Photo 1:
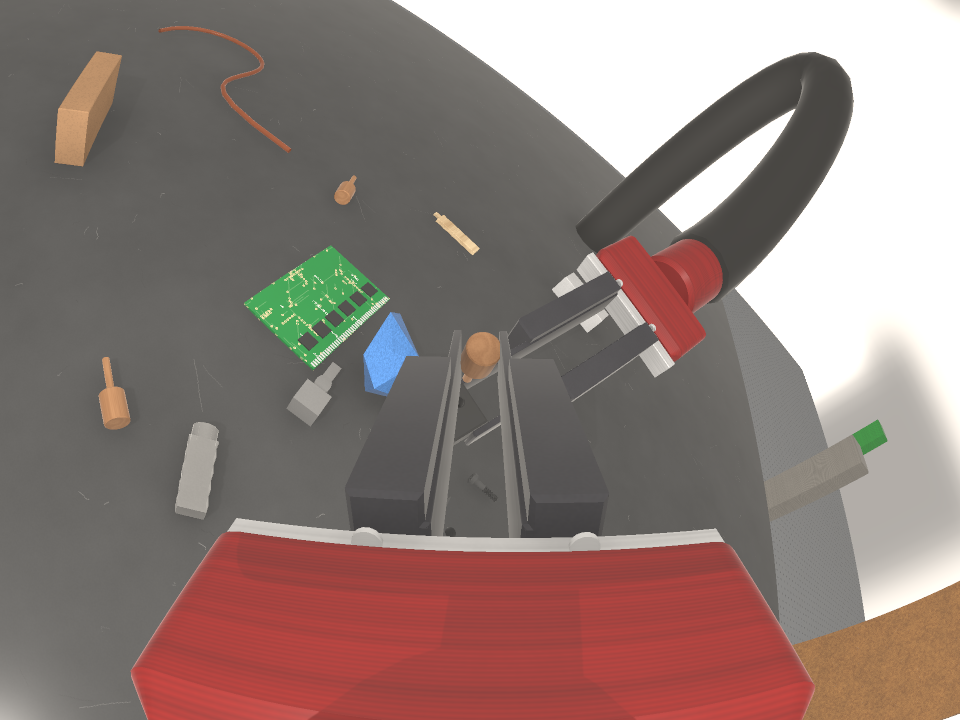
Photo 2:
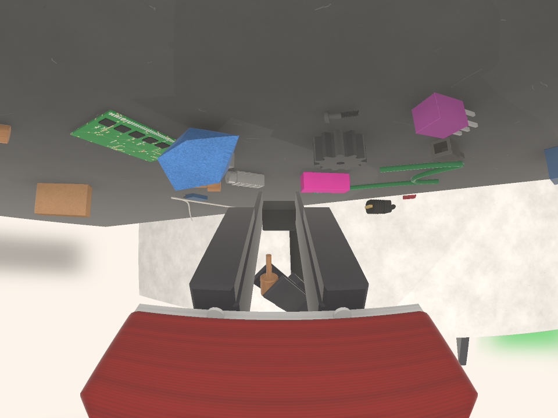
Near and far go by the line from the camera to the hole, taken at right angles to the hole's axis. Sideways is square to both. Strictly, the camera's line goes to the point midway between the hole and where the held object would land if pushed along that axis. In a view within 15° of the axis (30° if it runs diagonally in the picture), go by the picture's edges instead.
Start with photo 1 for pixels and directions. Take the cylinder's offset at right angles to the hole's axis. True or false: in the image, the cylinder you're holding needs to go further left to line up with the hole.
False
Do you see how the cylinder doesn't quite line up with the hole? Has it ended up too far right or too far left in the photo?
It's ended up too far left.
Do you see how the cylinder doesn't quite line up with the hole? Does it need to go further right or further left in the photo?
It needs to go further right.
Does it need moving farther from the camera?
No.
